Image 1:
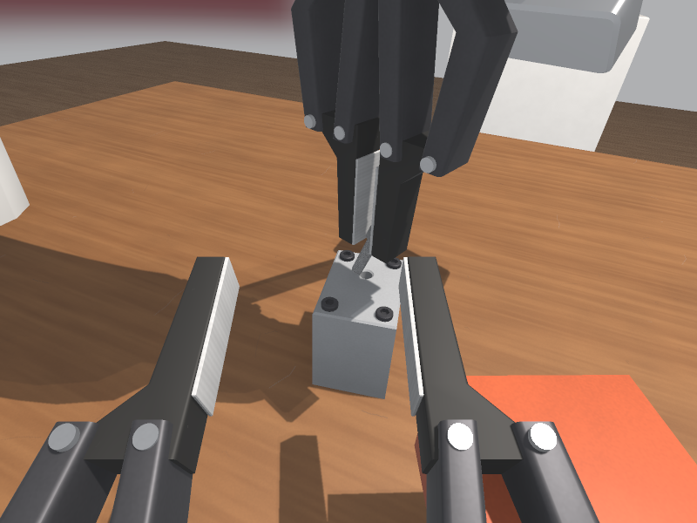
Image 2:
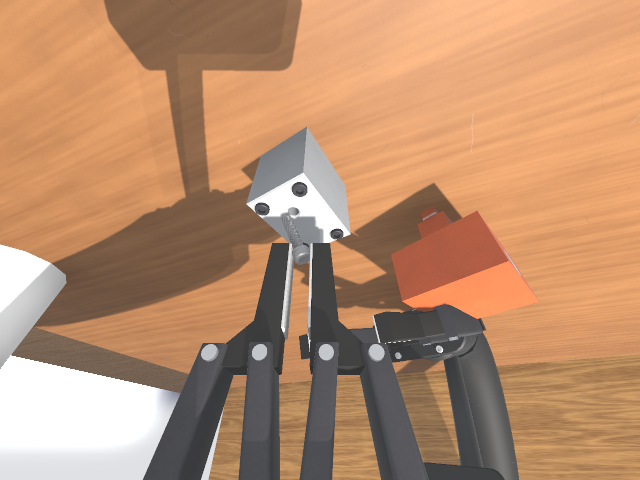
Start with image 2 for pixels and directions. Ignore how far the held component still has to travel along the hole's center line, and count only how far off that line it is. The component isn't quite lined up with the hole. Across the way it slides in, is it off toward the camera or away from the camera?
away

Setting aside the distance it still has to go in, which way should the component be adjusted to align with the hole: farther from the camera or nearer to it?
Nearer

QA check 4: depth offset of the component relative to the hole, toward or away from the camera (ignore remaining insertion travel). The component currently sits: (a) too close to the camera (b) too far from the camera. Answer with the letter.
b

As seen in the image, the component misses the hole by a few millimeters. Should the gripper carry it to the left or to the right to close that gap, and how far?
To the right, 3.2 mm

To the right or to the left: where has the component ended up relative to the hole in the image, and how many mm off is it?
To the left, 3.2 mm

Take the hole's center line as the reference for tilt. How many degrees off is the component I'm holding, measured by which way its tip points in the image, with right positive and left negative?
-21.0°

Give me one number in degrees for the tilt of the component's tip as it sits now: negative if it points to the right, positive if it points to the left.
+21.0°
